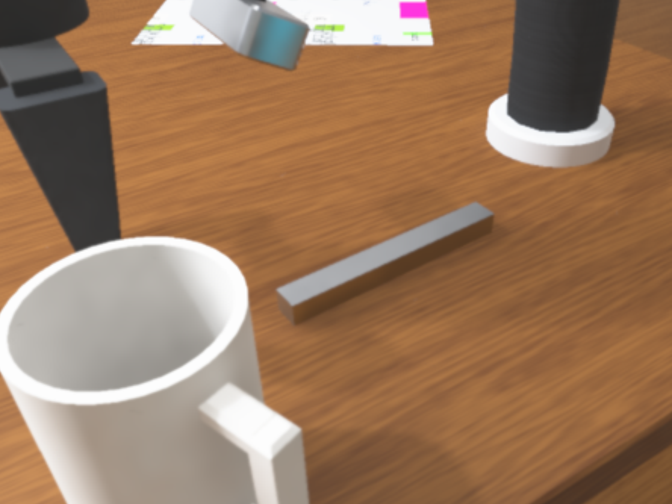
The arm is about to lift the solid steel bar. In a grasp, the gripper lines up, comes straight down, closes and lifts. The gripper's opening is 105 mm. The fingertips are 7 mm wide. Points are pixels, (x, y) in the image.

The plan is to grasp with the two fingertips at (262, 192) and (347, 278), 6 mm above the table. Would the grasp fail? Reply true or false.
true
